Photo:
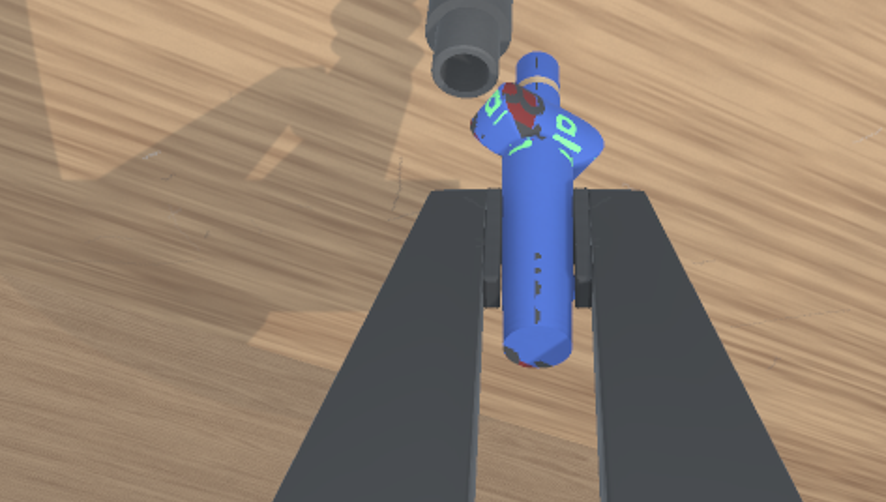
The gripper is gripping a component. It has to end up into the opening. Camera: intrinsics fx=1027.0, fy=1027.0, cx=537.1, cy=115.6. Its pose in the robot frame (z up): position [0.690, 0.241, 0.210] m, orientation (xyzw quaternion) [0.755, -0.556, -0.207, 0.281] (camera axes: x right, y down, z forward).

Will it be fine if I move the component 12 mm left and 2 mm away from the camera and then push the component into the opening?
Yes. It's already straight, so go ahead.
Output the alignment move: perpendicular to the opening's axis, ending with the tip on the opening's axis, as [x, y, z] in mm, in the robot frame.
[-5.1, 11.6, 0.0]
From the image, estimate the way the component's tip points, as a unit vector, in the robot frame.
[0.00, 0.00, -1.00]
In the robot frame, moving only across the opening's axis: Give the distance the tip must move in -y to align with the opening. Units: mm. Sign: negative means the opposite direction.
-12
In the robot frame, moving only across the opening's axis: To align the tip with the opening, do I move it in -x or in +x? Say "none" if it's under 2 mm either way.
-x
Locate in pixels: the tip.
[537, 67]
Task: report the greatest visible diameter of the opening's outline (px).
49 px
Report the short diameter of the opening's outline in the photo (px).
38 px
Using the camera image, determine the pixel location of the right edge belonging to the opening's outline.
[489, 74]
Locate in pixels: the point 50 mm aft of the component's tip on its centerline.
[537, 296]
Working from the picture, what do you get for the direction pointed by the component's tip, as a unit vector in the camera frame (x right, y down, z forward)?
[0.00, -0.65, 0.76]
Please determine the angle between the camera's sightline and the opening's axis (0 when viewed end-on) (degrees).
39°
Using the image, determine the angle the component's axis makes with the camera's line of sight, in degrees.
38°
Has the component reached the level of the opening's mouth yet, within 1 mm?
yes
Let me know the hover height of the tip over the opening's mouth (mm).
0 mm
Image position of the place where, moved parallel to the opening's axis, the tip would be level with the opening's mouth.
[537, 67]
